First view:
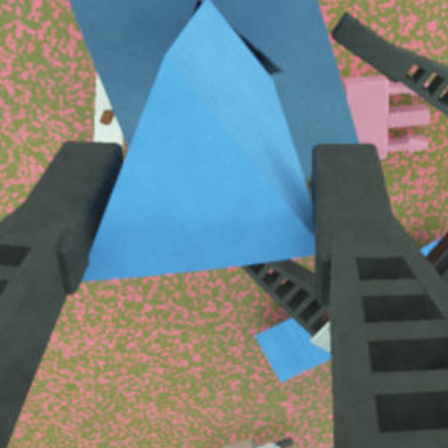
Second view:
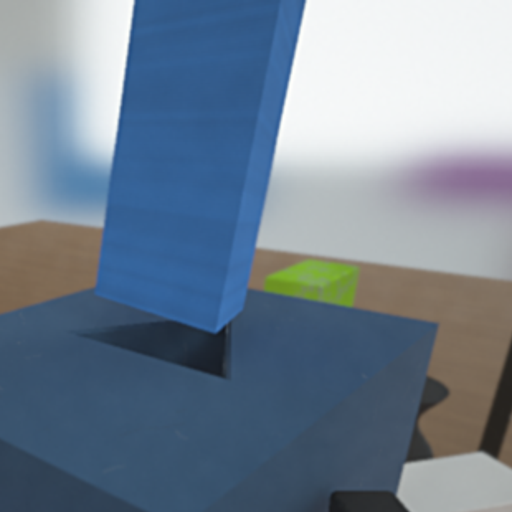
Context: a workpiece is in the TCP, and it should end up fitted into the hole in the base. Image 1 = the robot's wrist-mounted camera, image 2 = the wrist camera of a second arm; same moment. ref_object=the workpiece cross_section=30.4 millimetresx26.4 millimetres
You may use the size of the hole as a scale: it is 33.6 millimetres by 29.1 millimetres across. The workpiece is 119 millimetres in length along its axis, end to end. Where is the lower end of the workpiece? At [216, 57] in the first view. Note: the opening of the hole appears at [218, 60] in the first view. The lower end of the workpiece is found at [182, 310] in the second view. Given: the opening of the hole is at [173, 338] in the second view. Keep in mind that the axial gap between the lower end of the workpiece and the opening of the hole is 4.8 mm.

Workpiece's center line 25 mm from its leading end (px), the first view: [213, 71]
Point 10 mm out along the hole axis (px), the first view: [218, 70]
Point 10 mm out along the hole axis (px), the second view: [176, 285]
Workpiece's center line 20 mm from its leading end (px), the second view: [203, 197]
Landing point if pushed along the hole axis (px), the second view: [181, 335]
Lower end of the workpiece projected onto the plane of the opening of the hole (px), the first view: [216, 52]

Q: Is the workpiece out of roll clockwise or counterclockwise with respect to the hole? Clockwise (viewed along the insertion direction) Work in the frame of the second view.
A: Clockwise

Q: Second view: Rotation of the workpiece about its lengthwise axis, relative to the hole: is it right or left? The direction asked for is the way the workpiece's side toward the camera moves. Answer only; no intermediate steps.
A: Left

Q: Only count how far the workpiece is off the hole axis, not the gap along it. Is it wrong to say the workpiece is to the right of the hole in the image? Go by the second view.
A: No

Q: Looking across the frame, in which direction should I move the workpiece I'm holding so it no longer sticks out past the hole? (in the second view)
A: To the left.

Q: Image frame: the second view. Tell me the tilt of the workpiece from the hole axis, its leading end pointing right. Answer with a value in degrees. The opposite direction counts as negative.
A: -6

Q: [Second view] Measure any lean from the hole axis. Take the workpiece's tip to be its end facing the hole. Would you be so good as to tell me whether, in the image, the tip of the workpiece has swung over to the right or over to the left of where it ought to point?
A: It has swung 6° over to the left.

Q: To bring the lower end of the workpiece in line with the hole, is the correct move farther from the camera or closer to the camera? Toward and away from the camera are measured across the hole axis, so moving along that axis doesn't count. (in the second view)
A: Closer

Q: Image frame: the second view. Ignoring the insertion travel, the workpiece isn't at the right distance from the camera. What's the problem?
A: It's too far from the camera.

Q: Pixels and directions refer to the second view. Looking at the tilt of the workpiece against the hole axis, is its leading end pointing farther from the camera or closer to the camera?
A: Closer

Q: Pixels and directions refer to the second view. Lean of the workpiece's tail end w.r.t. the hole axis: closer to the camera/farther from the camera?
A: Farther
